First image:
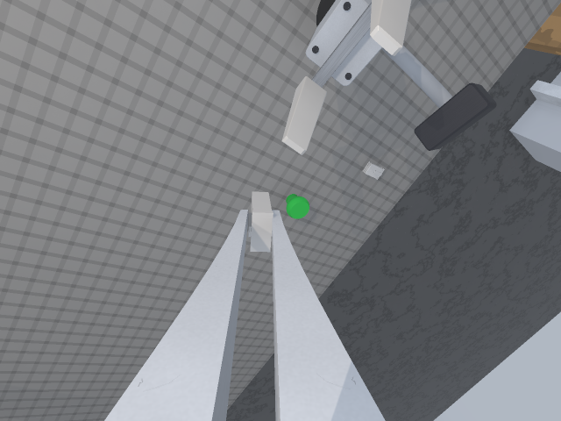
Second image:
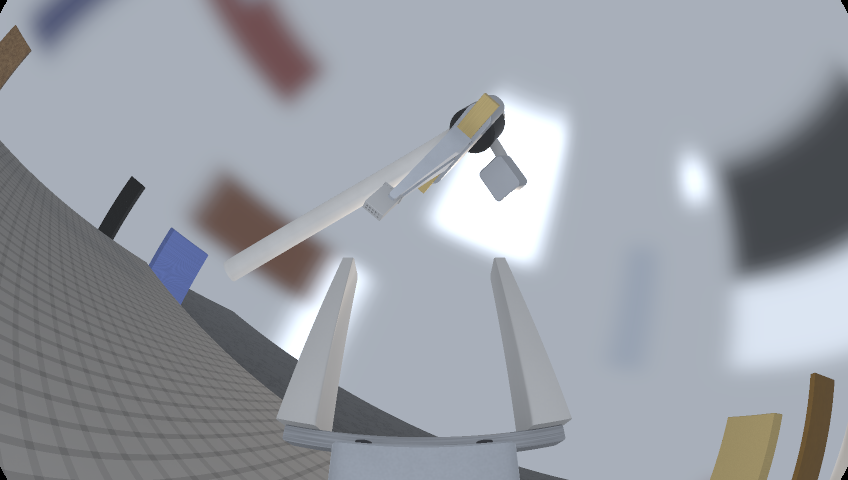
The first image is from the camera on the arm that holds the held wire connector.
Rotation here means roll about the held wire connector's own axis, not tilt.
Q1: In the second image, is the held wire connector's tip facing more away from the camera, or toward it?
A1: toward
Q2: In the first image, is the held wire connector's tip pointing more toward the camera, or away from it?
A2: away
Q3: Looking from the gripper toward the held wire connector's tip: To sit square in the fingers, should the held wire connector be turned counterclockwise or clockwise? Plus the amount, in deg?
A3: 3° counterclockwise
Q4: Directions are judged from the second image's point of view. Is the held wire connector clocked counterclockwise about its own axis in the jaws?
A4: yes
